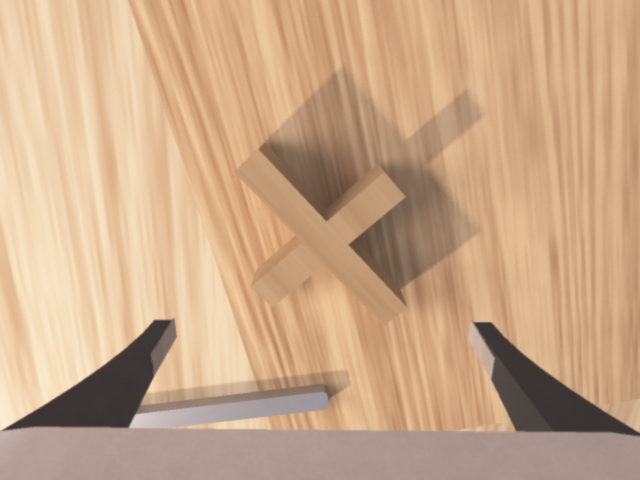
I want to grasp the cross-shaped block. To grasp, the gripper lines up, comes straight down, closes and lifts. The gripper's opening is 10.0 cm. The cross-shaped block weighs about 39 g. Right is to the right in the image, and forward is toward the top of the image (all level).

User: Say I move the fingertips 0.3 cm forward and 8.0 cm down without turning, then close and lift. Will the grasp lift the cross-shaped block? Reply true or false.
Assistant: true
